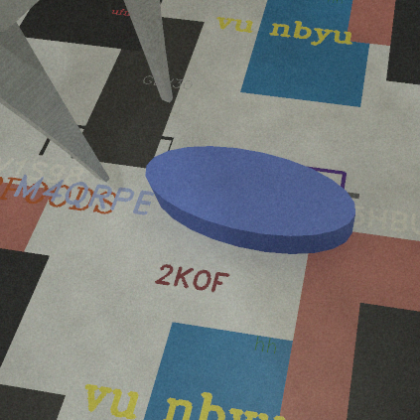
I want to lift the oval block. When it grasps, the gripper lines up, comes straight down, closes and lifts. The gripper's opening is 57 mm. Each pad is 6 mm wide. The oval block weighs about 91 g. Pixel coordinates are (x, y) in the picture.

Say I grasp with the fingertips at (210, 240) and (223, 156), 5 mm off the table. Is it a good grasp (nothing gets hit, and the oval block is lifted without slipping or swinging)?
Yes.
